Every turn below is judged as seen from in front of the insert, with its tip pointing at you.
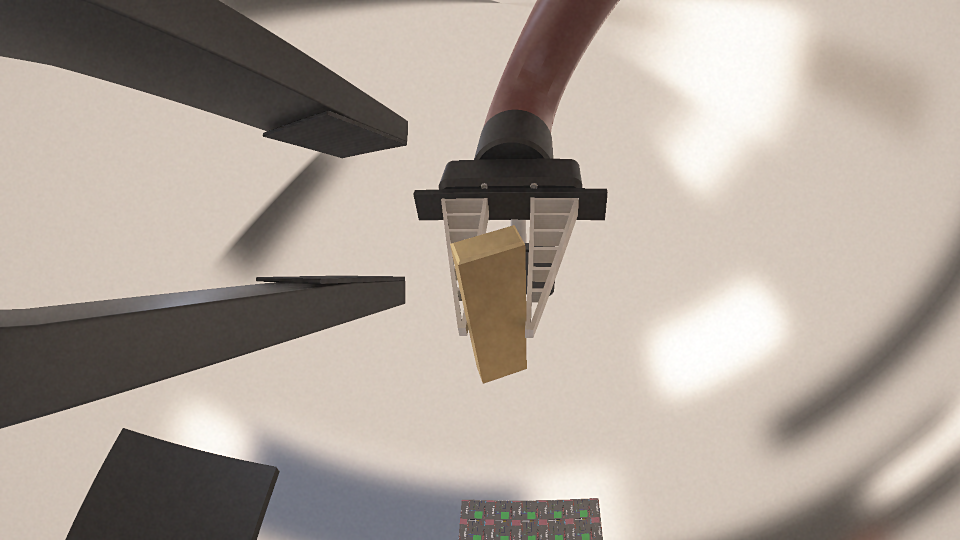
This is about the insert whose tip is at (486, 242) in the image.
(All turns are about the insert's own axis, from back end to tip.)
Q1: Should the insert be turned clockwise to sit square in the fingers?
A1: Yes
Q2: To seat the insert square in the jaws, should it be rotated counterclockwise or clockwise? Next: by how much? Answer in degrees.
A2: Clockwise, 24 deg
